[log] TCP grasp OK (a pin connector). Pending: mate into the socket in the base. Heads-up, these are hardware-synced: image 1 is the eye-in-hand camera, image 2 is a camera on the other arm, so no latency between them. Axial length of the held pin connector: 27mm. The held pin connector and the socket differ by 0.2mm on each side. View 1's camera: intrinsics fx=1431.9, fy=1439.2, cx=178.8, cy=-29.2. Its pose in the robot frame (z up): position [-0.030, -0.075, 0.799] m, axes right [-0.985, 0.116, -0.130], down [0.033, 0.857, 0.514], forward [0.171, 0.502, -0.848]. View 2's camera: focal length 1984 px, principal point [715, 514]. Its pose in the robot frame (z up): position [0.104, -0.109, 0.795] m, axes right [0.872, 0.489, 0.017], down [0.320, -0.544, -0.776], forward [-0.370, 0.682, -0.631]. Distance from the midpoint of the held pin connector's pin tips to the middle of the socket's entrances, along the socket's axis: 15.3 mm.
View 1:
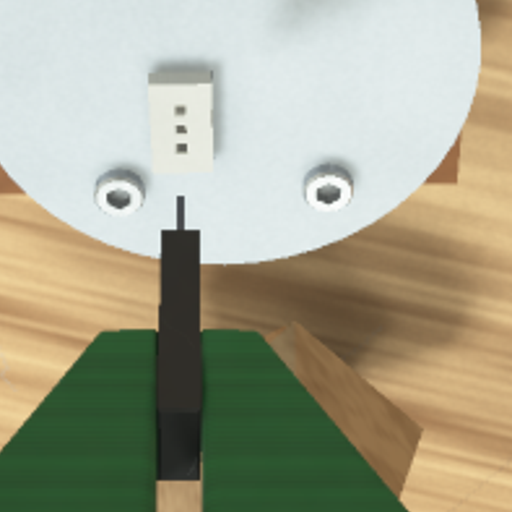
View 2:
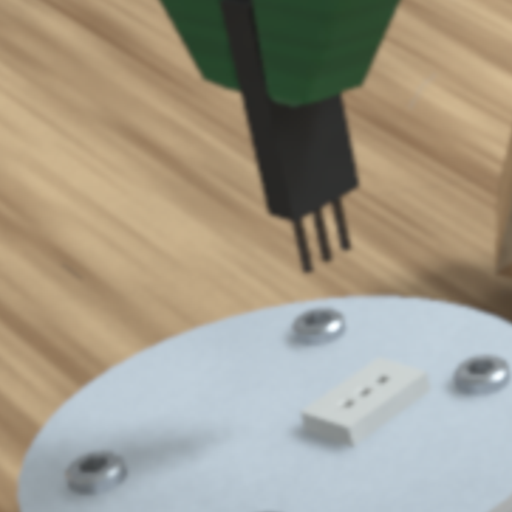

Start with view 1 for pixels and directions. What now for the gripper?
Shift the pin connector 1 mm away from the camera. Then slide it straight in.
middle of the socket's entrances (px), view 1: [181, 129]
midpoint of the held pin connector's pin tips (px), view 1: [180, 219]
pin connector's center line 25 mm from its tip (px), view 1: [179, 425]
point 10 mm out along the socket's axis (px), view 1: [181, 190]
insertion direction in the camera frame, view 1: [0.00, -0.51, 0.86]
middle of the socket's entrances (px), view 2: [364, 391]
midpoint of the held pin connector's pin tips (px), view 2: [327, 260]
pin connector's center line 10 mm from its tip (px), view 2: [307, 164]
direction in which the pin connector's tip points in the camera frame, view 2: [0.08, 0.82, 0.57]
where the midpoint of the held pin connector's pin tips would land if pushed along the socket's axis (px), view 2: [358, 395]
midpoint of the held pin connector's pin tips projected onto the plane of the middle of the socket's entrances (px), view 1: [181, 122]
